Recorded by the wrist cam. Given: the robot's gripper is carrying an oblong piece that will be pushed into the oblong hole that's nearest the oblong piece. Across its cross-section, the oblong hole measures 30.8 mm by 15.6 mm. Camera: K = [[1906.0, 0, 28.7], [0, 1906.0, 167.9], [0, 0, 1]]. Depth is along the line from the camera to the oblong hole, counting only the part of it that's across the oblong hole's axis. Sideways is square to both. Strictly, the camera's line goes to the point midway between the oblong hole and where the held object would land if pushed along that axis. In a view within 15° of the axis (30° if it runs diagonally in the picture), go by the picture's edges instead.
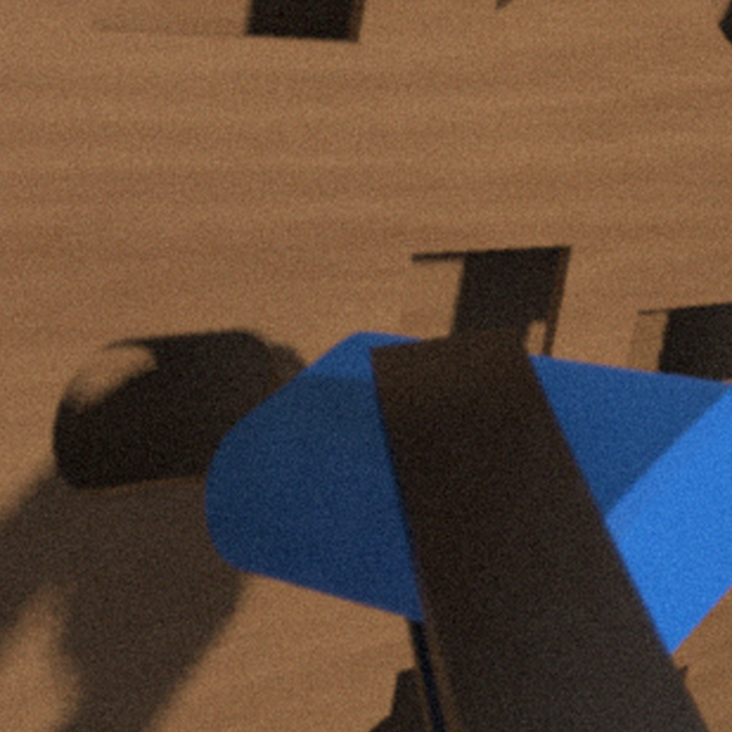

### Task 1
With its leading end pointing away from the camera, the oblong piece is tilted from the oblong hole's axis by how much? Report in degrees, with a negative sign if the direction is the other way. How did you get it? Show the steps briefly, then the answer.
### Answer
If it were straight, the oblong piece would be seen about 52° from end-on
It's seen about 49° from end-on
Its rear end leans 52 - 49 = 3° towards the camera, so its leading end points away from the camera
Answer: 3
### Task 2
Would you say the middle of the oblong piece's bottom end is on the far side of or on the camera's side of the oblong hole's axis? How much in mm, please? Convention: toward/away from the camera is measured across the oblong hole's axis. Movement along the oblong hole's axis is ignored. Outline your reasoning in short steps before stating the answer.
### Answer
Leading end at [303, 446], oblong hole at [173, 412]
Gap along the axis ≈ 11.4 mm
Pushed straight in, it lands at [220, 409]
Its miss has a component of 41.3 px away from the camera
Scale that way ≈ 6.58 px/mm
Offset = 41.3 / 6.58 = 6.3 mm
Answer: far side, 6.3 mm
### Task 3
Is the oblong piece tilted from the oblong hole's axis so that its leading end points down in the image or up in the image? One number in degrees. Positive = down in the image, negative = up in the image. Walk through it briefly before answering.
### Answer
Leading end at [303, 446]
30 mm back along its center line: [569, 503]
If it were straight, that would be at [562, 562]
The difference has a component of 56.8 px up in the image
At about 11.78 px/mm, that's 56.8 / 11.78 = 4.8 mm
Its rear end leans asin(4.8 / 30) = 9° that way, so its leading end points down in the image
Answer: 9
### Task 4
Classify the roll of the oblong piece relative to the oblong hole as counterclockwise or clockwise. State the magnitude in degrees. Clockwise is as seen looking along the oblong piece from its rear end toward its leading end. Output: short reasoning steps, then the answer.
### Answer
Across its leading end, its midline runs from [285, 388] to [320, 503]
Matched to the oblong hole, that would run from [305, 380] to [300, 513]
So it's rolled about 25° counterclockwise
Answer: counterclockwise, 25°
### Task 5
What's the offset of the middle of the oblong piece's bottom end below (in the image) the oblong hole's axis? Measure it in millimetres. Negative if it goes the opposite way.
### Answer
-2.2
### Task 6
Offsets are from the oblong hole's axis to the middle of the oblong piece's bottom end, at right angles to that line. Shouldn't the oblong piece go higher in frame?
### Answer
No
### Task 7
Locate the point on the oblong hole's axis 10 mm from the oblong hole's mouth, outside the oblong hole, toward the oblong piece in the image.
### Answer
[246, 445]
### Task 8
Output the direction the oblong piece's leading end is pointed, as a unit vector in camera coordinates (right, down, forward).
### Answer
[-0.64, -0.05, 0.76]
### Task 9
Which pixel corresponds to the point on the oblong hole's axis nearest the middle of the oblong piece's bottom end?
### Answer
[256, 450]
